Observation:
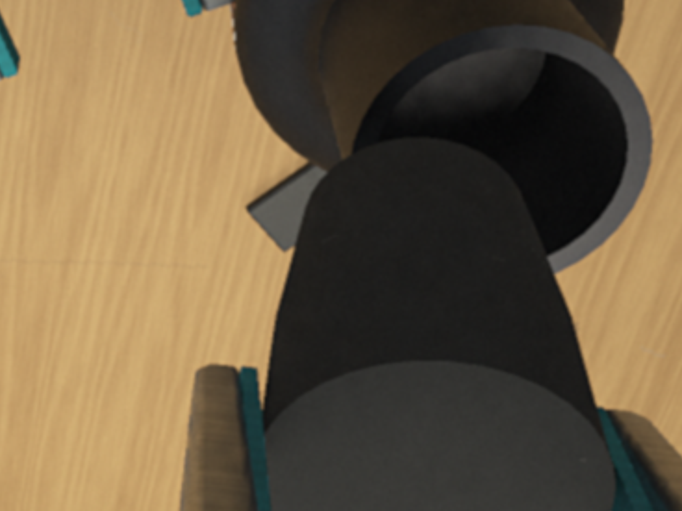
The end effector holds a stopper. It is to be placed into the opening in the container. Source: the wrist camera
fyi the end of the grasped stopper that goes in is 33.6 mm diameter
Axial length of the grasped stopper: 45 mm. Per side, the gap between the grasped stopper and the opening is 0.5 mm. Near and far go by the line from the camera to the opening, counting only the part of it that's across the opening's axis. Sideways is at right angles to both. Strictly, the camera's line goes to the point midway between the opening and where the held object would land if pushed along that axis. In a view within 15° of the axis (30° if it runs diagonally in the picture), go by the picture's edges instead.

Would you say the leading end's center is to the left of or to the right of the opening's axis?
left
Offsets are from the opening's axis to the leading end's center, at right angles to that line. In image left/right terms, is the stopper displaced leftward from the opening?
Yes
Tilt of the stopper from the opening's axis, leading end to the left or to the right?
right
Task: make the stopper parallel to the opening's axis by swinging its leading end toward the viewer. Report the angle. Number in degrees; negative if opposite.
-5
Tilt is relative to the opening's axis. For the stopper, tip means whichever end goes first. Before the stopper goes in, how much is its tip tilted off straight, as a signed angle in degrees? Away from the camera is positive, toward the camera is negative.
-5°
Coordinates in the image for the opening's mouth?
(498, 164)
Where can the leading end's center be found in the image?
(412, 228)
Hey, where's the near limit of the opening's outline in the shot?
(456, 59)
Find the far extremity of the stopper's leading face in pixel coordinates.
(448, 305)
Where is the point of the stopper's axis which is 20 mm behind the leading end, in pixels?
(418, 329)
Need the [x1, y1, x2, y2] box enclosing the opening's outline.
[372, 48, 627, 270]
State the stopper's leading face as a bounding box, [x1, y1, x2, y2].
[302, 137, 526, 310]
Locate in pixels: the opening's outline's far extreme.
(537, 260)
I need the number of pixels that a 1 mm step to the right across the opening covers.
7.5
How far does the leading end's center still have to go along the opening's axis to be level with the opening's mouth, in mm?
19 mm
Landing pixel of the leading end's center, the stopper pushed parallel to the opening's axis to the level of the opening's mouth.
(391, 166)
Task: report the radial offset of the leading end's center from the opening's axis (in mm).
15
